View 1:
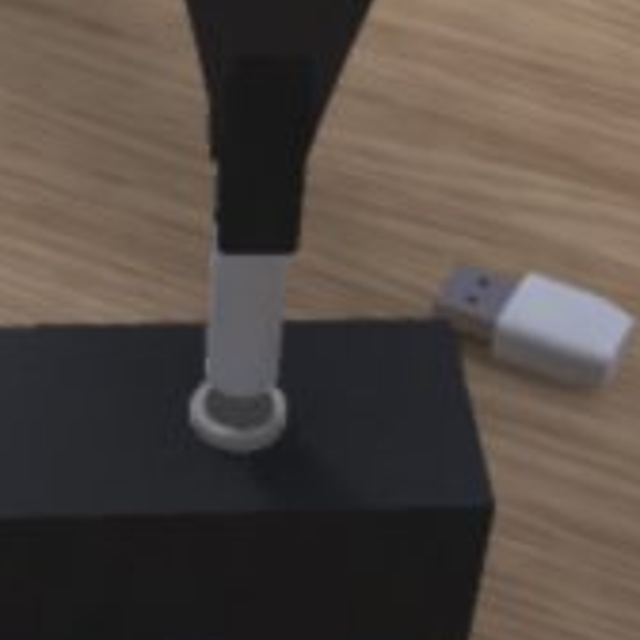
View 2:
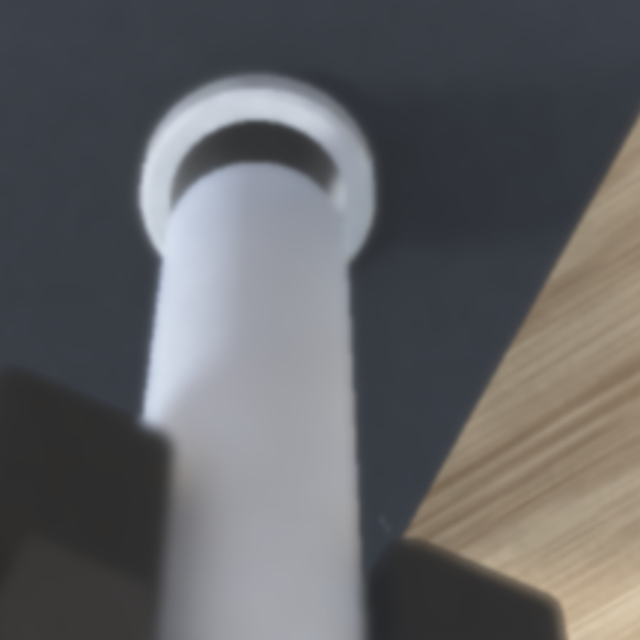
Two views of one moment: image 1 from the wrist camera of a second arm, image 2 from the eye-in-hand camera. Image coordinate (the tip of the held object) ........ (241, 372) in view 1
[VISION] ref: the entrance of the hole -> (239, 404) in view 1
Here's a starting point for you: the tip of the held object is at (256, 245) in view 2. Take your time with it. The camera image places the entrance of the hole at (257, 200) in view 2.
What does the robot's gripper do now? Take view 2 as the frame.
It's lined up and straight, so slide it straight in.
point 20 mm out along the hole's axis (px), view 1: (247, 292)
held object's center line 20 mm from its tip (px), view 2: (248, 433)
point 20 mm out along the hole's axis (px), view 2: (250, 372)
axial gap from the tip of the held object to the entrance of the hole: 5.9 mm
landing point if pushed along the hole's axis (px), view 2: (257, 200)
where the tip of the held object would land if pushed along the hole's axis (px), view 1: (239, 404)
